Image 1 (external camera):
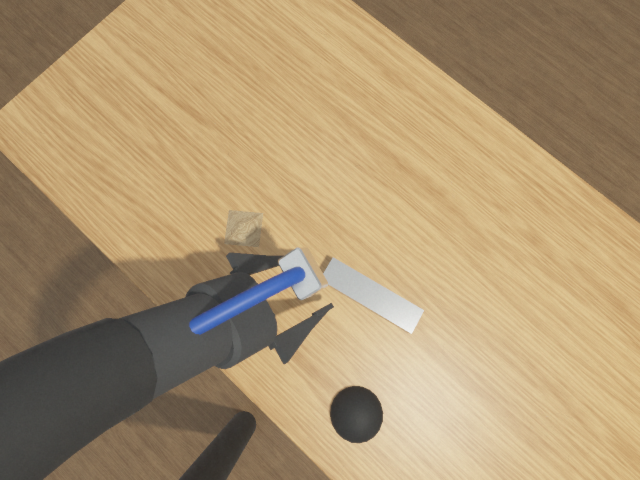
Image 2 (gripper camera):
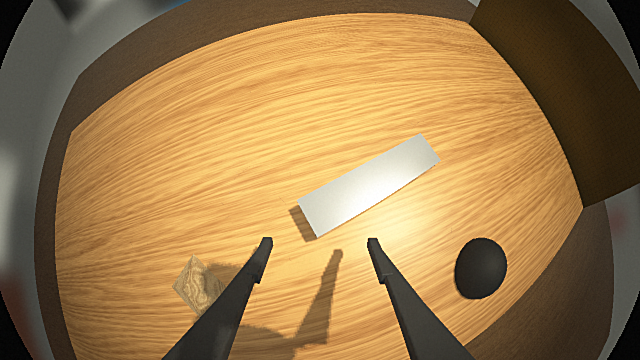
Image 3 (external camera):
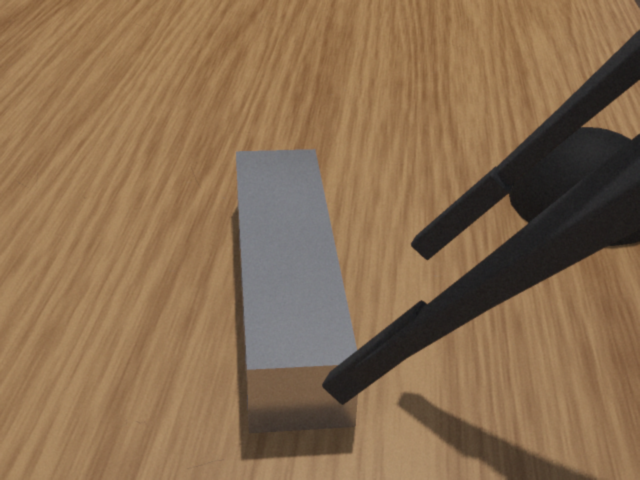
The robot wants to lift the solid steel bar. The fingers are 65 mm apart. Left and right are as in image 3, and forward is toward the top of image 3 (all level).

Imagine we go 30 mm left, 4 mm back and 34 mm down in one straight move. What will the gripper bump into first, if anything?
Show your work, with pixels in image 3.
Path of the gripper's tip: (383, 310) to (280, 402)
Height above the table: 49 mm to 15 mm
After 31 mm, a finger hits the solid steel bar at (347, 307).
Answer: The solid steel bar
